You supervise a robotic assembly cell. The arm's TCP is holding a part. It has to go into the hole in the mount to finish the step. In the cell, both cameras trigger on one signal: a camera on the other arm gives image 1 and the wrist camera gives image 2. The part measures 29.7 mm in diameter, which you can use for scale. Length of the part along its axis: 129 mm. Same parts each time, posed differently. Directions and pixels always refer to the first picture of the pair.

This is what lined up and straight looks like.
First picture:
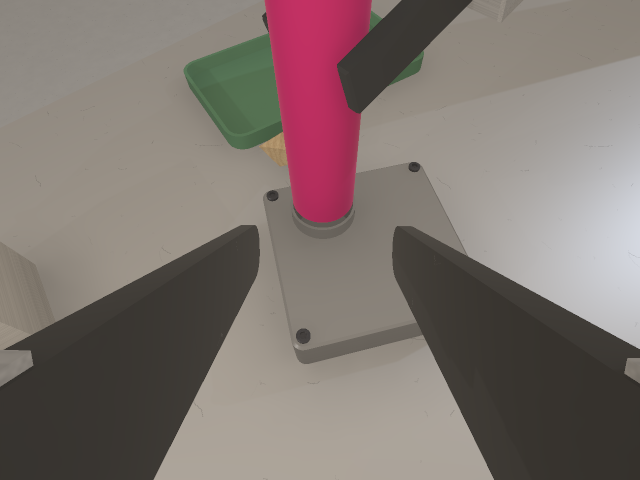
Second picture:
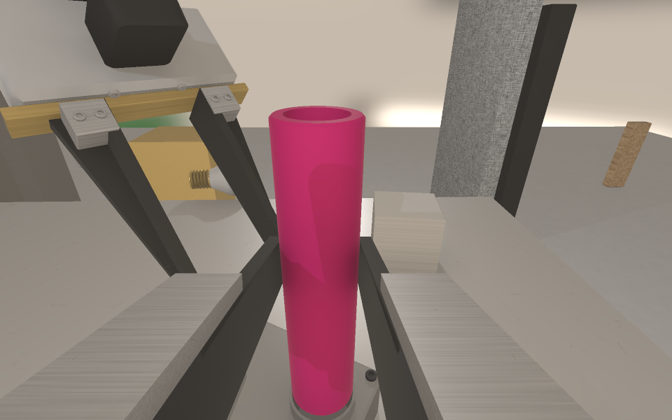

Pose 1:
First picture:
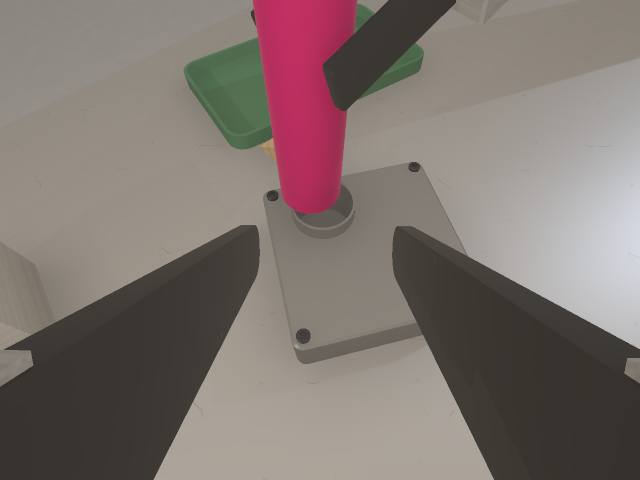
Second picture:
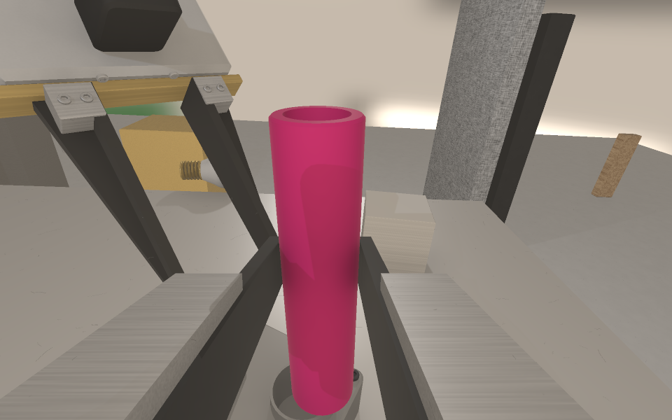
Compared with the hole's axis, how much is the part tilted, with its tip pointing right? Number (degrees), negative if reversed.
-1
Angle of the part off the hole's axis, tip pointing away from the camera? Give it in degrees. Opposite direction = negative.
2
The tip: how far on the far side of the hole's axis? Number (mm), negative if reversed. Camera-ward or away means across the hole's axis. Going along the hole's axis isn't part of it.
6.9

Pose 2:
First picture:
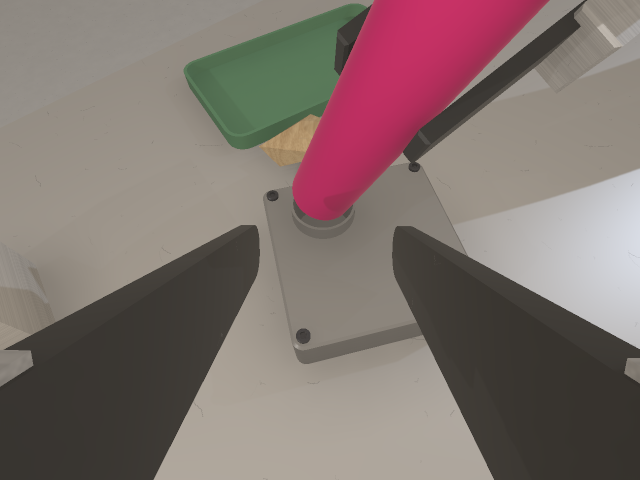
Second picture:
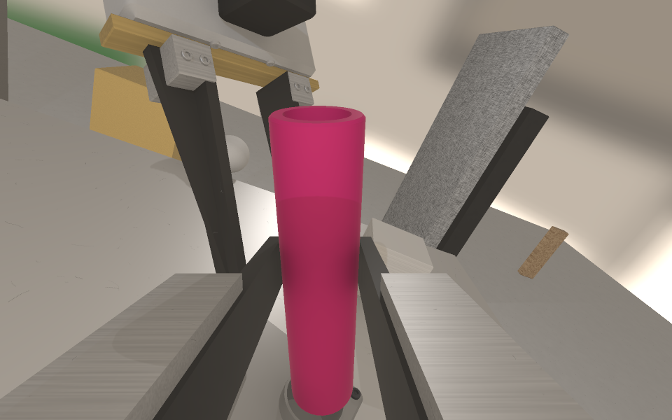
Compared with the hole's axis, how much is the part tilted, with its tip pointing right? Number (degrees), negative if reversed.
-16
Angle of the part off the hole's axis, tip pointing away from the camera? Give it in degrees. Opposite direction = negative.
16
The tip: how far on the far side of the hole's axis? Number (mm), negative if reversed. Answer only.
-0.1

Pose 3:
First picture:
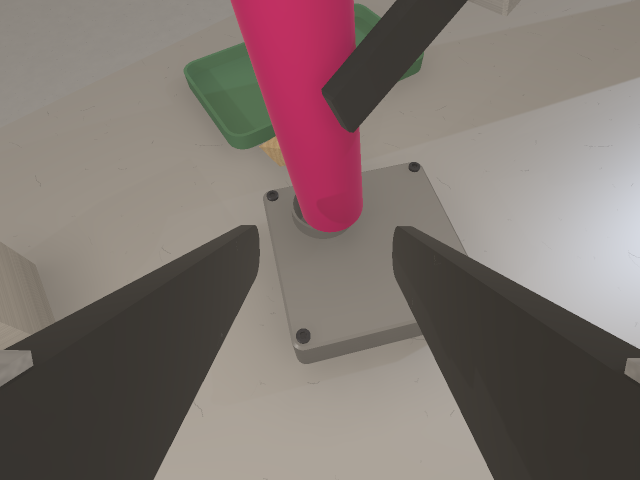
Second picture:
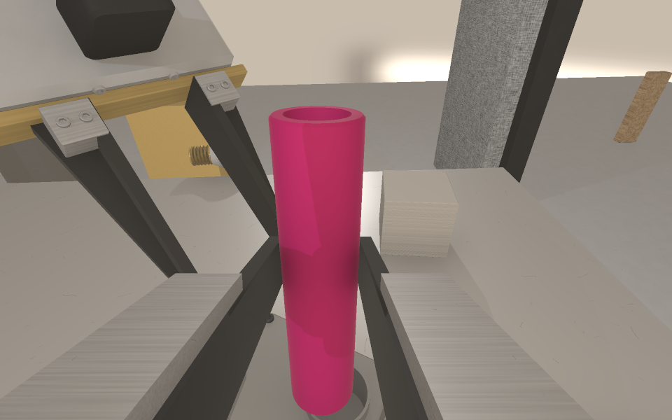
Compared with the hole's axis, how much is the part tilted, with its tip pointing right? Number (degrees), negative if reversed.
6
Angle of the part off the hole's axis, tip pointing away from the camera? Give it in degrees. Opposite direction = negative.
4
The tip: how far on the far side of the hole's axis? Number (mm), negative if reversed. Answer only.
-5.7

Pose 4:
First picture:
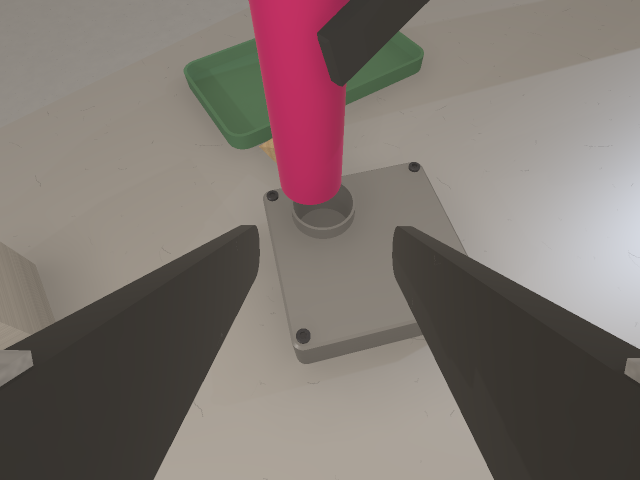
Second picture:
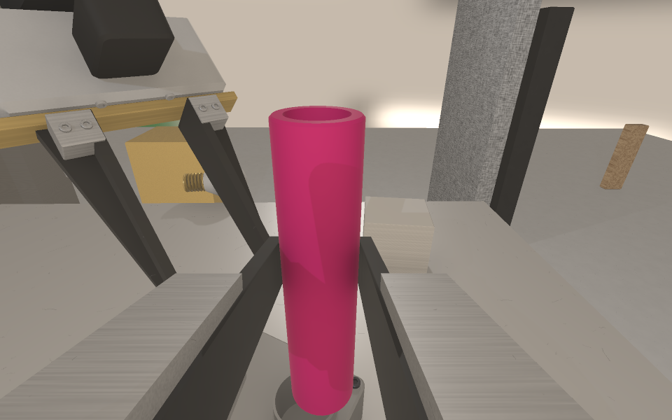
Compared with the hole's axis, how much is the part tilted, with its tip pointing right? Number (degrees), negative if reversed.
0
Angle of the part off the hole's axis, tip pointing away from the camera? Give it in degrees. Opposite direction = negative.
0
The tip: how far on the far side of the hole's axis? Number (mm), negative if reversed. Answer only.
6.6

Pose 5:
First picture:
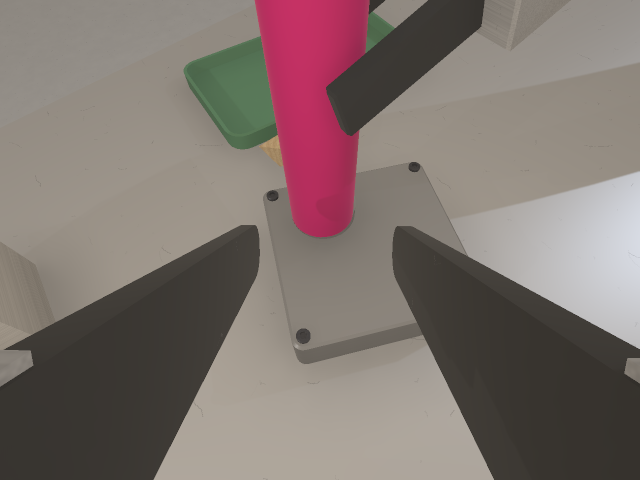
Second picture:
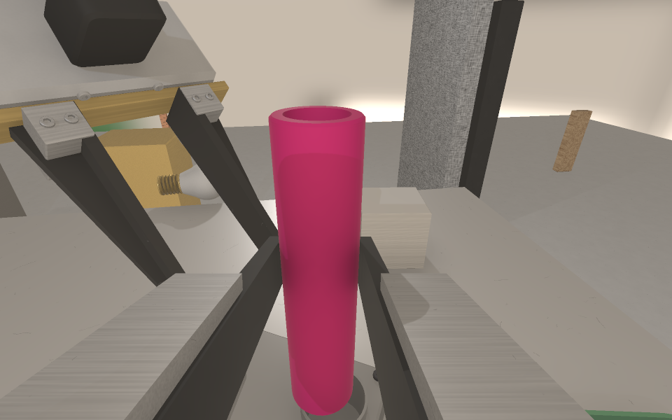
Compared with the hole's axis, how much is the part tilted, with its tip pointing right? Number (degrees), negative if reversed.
1
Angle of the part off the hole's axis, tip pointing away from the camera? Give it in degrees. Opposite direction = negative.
0
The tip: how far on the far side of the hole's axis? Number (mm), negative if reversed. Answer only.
-7.0
